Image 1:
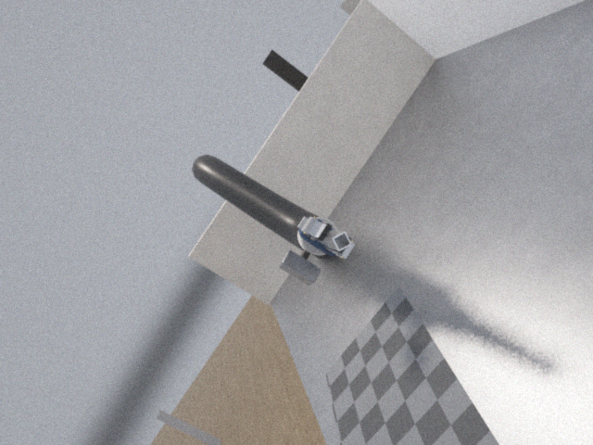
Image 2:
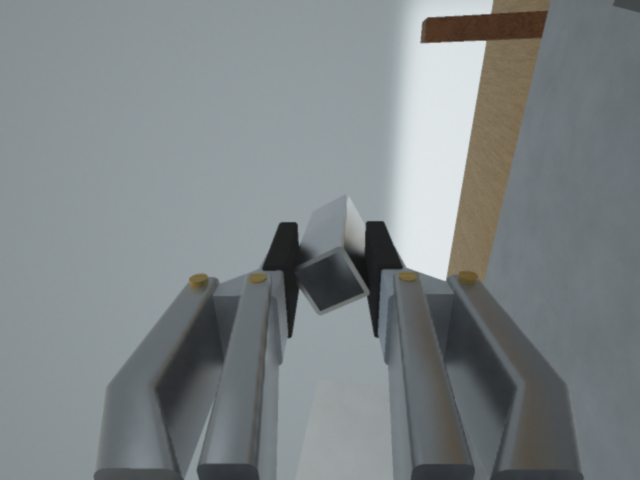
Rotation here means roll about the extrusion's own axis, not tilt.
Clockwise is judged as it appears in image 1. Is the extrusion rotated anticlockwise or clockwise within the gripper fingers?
Clockwise

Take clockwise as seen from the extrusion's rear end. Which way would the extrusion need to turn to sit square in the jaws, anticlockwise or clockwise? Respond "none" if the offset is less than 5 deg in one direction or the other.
Clockwise
